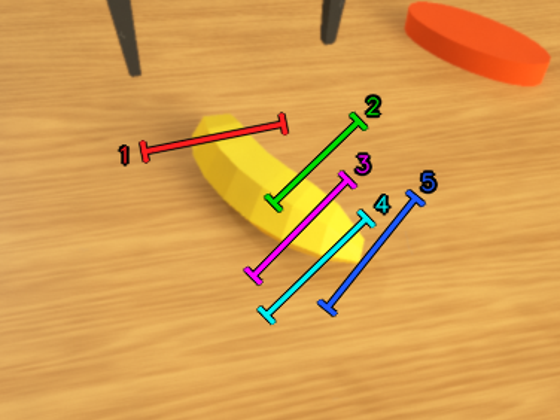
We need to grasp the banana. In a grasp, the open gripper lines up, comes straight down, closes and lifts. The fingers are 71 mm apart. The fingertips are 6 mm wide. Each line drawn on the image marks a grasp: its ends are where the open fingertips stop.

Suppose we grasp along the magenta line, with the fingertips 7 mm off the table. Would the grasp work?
Yes
